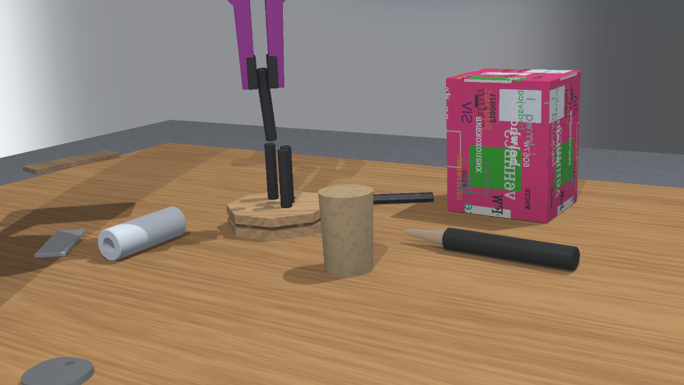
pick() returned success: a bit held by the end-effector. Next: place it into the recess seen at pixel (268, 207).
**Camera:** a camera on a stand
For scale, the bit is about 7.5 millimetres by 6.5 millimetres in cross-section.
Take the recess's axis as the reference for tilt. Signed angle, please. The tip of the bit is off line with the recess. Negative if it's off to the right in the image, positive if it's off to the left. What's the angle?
-5°

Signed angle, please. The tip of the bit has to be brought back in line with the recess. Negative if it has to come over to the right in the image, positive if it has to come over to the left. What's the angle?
5°

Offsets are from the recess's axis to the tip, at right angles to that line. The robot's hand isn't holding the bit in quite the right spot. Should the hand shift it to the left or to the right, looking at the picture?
It should shift it to the left.

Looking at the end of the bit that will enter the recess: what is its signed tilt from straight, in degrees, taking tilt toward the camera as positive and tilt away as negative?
-6°

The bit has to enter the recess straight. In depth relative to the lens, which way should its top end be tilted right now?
Away from the lens

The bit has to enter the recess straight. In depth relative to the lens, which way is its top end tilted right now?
Toward the lens
